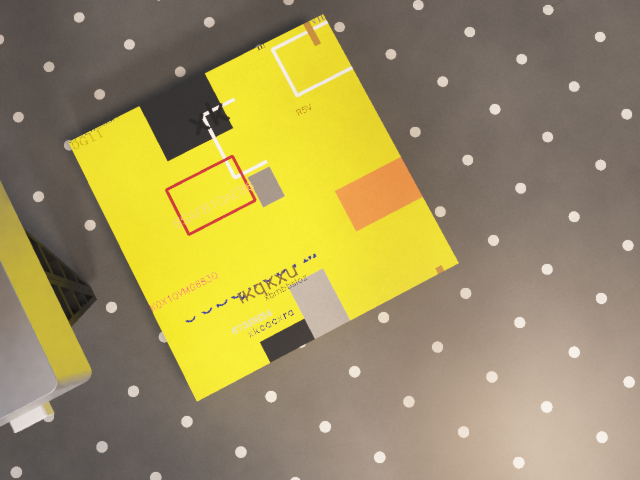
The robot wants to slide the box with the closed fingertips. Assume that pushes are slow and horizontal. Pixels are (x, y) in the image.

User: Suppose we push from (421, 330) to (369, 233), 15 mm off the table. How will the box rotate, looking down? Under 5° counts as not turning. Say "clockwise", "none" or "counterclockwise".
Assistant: counterclockwise
